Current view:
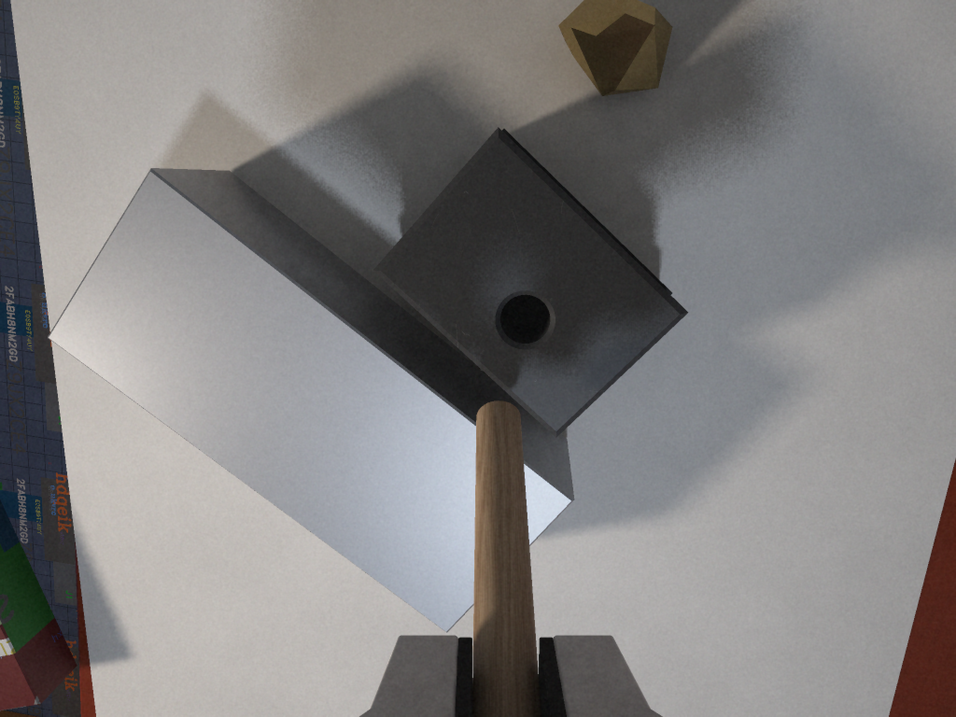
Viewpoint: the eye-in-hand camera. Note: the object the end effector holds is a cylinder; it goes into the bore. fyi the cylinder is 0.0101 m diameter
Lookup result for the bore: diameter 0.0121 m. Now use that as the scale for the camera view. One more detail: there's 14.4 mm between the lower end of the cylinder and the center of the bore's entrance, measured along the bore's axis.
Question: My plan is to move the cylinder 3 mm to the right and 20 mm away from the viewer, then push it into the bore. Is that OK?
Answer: No. That move goes the wrong way. Tilt the cylinder's tail end 6 degrees to the left and 20 degrees toward the viewer, pivoting on its tip. Shift the cylinder 3 mm to the right and 20 mm toward the viewer. Then guide it straight in.

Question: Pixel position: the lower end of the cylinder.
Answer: (498, 418)

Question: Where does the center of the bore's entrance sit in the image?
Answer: (525, 320)

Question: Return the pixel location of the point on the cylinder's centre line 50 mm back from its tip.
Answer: (503, 611)

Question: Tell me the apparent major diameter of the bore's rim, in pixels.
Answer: 50 px

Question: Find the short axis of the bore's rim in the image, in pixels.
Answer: 49 px

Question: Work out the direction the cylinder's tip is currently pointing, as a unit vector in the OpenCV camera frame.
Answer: [0.01, -0.58, 0.82]

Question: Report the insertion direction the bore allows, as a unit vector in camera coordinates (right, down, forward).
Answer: [0.08, -0.26, 0.96]

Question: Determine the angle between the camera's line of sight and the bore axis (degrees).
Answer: 12 degrees

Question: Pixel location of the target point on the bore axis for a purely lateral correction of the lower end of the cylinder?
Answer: (524, 333)

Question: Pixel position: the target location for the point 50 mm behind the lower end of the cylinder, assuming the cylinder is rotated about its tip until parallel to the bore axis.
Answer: (481, 527)

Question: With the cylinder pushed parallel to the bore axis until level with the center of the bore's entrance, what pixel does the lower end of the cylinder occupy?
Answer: (501, 398)
